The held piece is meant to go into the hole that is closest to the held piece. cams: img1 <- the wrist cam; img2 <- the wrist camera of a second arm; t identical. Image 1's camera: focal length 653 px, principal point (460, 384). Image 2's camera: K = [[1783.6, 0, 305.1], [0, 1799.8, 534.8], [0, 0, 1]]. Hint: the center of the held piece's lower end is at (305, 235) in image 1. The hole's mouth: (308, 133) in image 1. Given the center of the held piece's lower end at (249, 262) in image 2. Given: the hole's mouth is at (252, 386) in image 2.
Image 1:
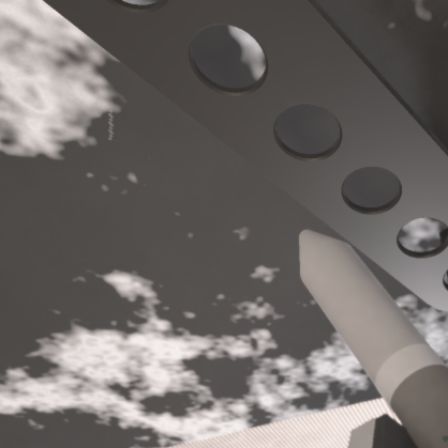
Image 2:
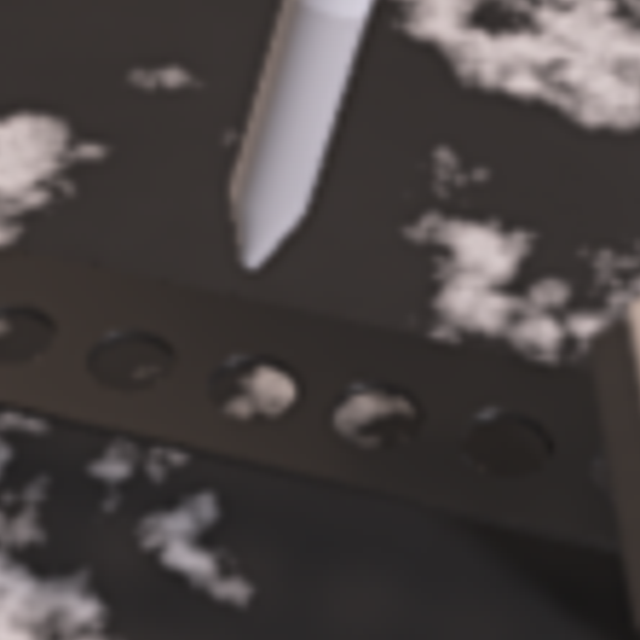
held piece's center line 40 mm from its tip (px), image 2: (325, 6)
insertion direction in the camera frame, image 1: [-0.15, -0.83, 0.54]
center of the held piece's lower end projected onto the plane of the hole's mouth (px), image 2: (253, 400)
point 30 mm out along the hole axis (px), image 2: (247, 244)
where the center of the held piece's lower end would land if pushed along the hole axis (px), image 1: (302, 144)
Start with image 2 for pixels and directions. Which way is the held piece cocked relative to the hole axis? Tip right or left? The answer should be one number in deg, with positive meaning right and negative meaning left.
-17
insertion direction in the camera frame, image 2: [0.00, 0.65, 0.76]
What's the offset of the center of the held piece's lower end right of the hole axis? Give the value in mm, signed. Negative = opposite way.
0.1
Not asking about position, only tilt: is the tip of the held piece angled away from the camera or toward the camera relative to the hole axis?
toward
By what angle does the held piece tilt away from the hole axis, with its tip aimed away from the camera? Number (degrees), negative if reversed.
-17
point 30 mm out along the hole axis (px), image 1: (312, 227)
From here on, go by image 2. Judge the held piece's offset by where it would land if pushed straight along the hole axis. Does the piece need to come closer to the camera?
No.
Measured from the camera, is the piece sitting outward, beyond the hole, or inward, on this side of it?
Inward
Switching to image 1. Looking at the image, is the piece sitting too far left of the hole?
Yes
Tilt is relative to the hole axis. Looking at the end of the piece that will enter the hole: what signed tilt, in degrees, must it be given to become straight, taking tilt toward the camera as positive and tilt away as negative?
7°
